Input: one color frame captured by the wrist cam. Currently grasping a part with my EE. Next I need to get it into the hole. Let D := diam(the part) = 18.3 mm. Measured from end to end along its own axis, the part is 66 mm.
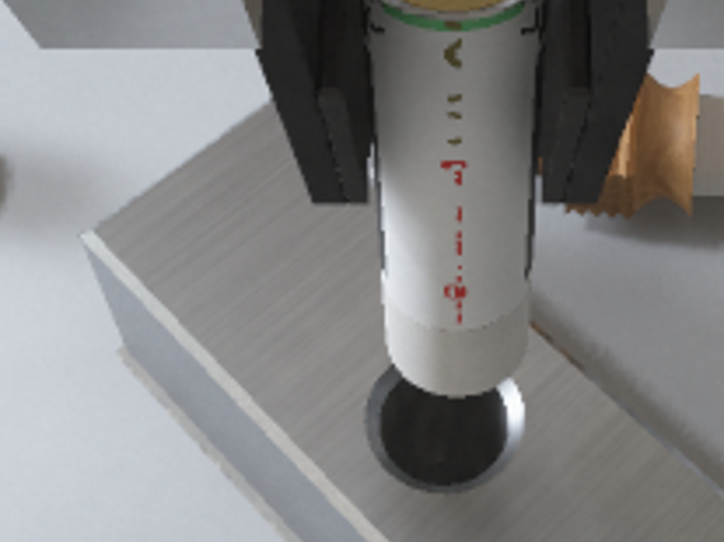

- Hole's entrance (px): (444,417)
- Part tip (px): (457,336)
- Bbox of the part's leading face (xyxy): [387, 279, 527, 397]
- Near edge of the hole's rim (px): (444,480)
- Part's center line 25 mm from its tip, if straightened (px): (457,235)
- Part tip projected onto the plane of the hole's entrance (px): (457,421)
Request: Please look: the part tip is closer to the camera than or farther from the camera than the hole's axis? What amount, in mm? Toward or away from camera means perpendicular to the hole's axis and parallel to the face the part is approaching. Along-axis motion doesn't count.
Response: 0.6 mm closer
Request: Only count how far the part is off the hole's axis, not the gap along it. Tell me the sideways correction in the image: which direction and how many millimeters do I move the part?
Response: Left, 1.9 mm
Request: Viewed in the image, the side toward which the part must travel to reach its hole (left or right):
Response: Left
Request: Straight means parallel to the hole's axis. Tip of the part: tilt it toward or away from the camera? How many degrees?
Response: Away, 6°
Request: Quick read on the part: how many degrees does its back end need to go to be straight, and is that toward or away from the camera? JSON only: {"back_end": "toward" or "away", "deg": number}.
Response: {"back_end": "toward", "deg": 6}
